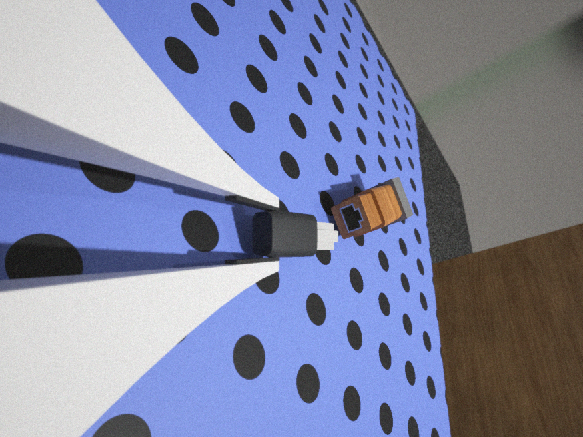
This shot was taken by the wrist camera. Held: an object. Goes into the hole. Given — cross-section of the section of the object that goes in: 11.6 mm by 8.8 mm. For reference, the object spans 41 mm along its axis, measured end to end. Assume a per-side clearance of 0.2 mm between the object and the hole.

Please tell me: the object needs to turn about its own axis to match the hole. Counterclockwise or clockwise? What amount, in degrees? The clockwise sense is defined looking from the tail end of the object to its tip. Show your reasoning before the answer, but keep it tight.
Across its tip, its midline runs from (327, 249) to (327, 223)
Matched to the hole, that would run from (330, 249) to (324, 224)
So it's rolled about 16° clockwise
=> counterclockwise, 16°
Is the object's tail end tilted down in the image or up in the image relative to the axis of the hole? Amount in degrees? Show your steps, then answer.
Tip at (327, 236)
30 mm back along its center line: (282, 234)
If it were straight, that would be at (291, 252)
The difference has a component of 20.6 px up in the image
At about 2.62 px/mm, that's 20.6 / 2.62 = 7.9 mm
Its tail end leans asin(7.9 / 30) = 15° that way, so its tip points down in the image
=> up, 15°
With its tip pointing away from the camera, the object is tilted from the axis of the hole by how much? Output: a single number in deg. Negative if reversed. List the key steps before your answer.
Tip at (327, 236)
30 mm back along its center line: (282, 234)
If it were straight, that would be at (291, 252)
The difference has a component of 3.2 px away from the camera
At about 2.11 px/mm, that's 3.2 / 2.11 = 1.5 mm
Its tail end leans asin(1.5 / 30) = 3° that way, so its tip points toward the camera
=> -3
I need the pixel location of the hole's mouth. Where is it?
(350, 218)
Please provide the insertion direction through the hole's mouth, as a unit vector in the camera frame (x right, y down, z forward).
[0.49, -0.24, 0.84]
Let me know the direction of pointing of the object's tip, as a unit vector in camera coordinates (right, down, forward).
[0.62, 0.00, 0.79]
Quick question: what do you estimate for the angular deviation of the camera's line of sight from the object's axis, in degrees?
36°
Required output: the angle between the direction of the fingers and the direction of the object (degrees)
22°
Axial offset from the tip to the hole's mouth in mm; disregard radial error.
27.8 mm
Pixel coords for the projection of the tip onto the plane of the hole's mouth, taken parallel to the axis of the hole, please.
(352, 225)
